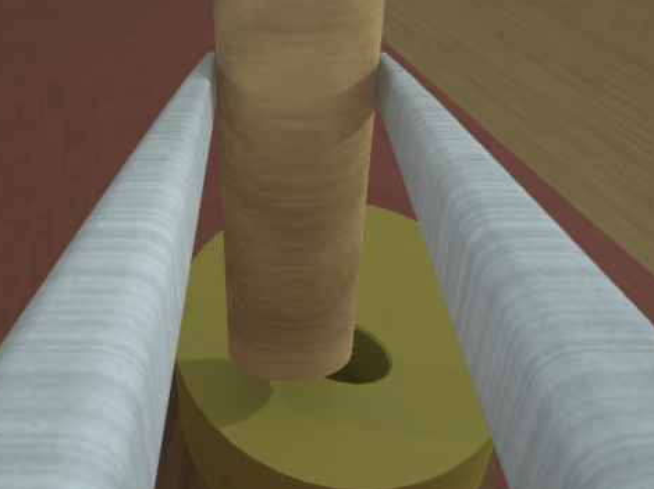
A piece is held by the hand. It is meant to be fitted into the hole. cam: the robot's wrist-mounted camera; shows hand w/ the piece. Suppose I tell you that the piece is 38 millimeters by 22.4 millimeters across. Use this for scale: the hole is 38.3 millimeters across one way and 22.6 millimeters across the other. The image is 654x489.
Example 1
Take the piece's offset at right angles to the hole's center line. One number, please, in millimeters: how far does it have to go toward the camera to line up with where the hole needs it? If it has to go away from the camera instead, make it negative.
-14 mm
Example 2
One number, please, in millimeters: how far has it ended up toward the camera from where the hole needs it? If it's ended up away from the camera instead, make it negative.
+14 mm
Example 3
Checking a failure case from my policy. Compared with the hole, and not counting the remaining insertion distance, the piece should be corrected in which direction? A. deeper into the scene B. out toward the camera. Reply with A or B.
A
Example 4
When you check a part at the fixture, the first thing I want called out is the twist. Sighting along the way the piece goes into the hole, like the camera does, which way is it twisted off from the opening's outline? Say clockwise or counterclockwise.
counterclockwise
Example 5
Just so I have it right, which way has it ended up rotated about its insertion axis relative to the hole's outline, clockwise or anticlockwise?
Anticlockwise
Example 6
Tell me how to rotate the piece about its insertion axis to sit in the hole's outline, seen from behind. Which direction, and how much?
Clockwise, 22.8 degrees
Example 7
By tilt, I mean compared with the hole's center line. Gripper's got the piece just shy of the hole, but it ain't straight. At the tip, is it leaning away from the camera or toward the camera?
Toward
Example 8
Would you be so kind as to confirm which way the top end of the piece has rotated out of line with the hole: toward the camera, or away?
Away
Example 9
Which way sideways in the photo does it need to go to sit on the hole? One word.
right
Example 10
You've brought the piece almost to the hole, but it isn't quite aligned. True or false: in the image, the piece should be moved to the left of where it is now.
False
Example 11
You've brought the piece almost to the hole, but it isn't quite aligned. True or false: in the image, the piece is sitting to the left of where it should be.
True
